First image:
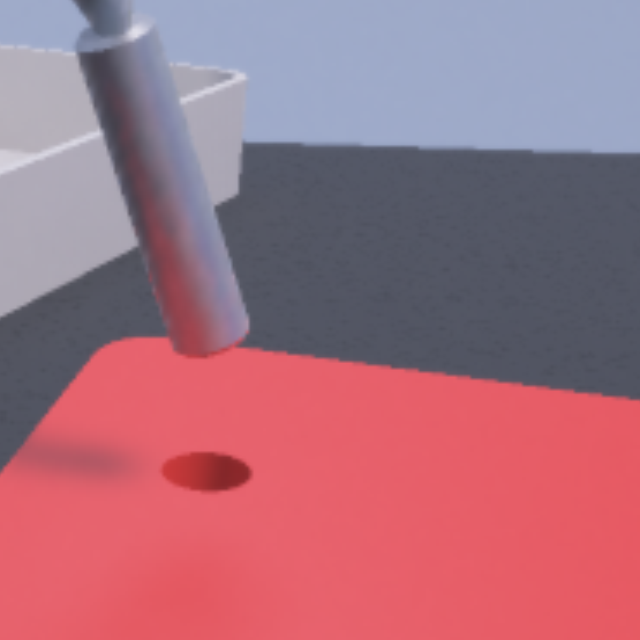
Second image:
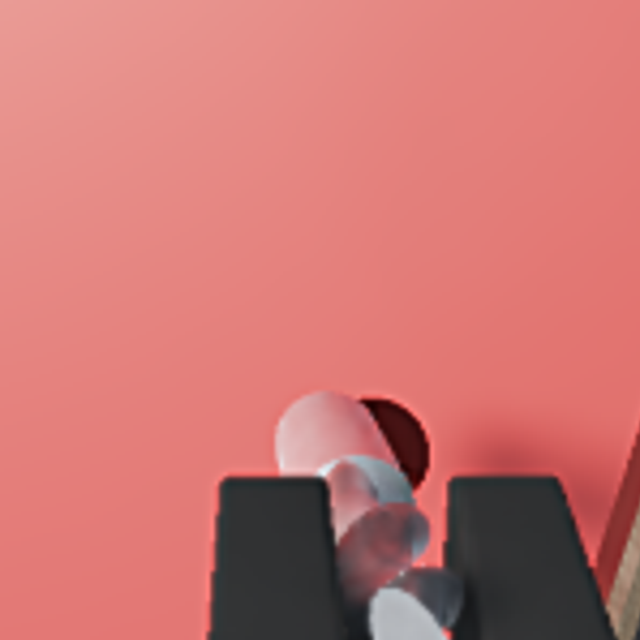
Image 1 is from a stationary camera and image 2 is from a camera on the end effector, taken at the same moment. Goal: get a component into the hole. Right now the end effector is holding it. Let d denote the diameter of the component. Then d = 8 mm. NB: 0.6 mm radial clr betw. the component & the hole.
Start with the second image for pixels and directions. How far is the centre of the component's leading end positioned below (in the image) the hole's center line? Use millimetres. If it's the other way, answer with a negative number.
-3
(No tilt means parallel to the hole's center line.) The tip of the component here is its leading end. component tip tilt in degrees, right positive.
-18.3
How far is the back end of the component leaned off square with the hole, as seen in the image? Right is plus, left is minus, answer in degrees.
18.3°
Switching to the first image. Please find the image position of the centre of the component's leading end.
(213, 342)
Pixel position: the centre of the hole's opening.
(206, 471)
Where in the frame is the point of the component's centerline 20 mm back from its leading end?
(154, 159)
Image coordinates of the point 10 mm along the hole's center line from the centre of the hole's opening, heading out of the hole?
(210, 381)
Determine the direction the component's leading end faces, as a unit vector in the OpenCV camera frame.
[0.32, 0.86, 0.40]
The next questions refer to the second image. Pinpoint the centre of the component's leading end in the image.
(326, 441)
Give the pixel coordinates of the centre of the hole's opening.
(374, 452)
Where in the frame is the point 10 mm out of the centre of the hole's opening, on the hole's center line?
(344, 472)
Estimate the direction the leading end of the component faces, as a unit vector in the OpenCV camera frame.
[0.00, -0.15, 0.99]
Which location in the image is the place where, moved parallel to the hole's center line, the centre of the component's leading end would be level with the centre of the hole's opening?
(375, 411)
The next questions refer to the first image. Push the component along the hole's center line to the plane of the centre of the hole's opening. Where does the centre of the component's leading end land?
(207, 486)
